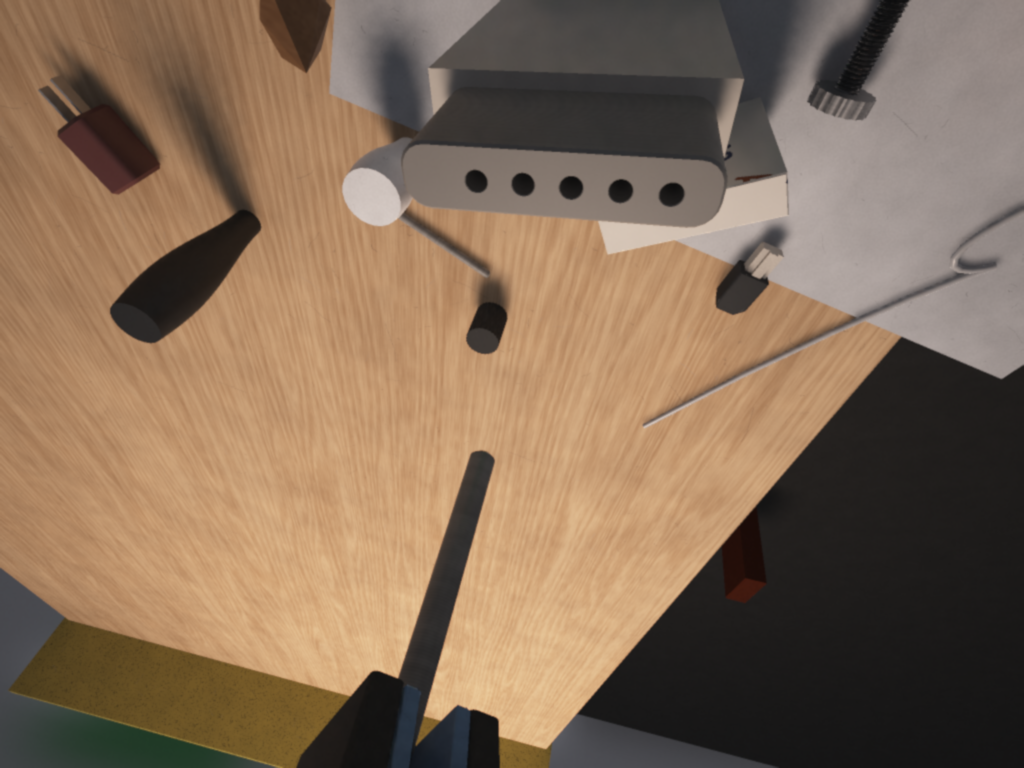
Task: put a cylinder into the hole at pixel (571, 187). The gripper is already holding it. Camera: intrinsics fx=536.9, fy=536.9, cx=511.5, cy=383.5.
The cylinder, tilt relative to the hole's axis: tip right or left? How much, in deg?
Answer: 0°
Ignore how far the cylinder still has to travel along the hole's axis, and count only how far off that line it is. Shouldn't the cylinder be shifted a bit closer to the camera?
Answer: Yes
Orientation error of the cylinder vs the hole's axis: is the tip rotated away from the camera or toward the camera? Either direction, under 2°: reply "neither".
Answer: neither
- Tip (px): [483, 455]
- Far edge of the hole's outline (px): [567, 198]
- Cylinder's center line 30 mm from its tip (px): [434, 618]
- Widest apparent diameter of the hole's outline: 24 px
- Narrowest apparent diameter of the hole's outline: 23 px
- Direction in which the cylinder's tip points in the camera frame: [0.20, -0.69, 0.69]
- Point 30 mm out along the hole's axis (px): [552, 255]
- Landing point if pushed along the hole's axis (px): [540, 266]
